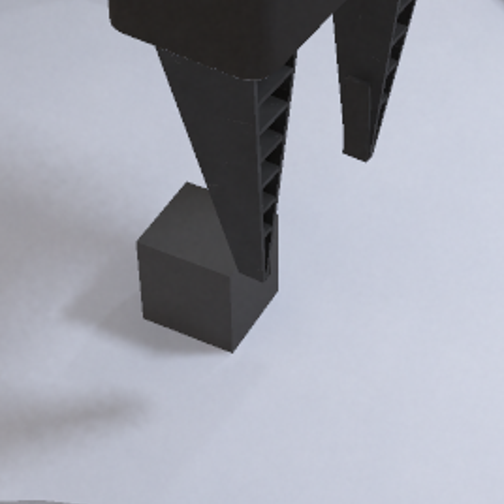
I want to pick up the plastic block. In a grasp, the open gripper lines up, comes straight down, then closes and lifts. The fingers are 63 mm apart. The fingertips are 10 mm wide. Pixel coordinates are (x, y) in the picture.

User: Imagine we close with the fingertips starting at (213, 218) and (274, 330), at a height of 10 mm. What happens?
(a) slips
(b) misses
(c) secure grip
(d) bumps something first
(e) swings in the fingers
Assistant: a
